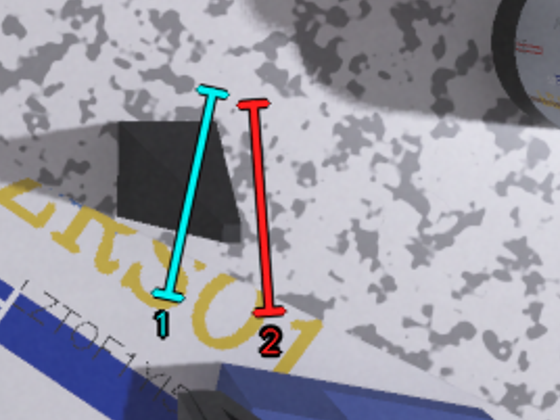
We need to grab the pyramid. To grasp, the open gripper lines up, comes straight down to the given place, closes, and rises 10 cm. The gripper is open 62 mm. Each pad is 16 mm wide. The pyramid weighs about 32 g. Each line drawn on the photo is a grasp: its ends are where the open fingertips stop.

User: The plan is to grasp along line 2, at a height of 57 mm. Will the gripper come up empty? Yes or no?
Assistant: Yes
